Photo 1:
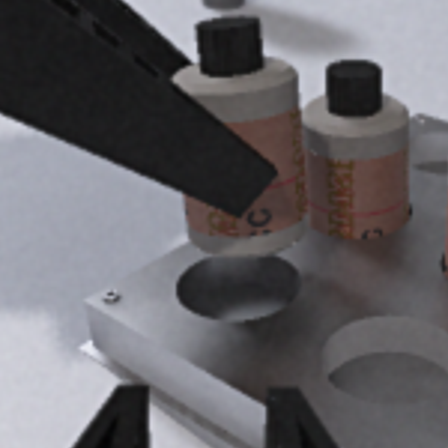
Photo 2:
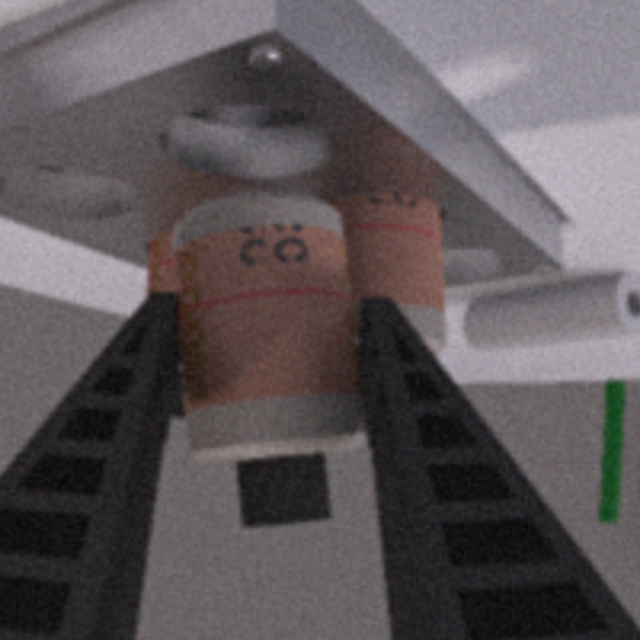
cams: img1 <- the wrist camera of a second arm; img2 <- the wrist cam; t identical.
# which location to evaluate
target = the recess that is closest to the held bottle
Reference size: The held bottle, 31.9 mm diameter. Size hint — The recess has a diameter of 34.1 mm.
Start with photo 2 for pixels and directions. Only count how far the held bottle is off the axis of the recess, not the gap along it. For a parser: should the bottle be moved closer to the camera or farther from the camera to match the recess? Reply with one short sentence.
It should be moved closer to the camera.

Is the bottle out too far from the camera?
Yes

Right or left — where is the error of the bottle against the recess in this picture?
Right

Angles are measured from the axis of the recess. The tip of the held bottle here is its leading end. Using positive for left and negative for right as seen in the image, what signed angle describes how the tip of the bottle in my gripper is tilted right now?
7°

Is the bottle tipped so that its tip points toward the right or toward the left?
Its tip points toward the left.
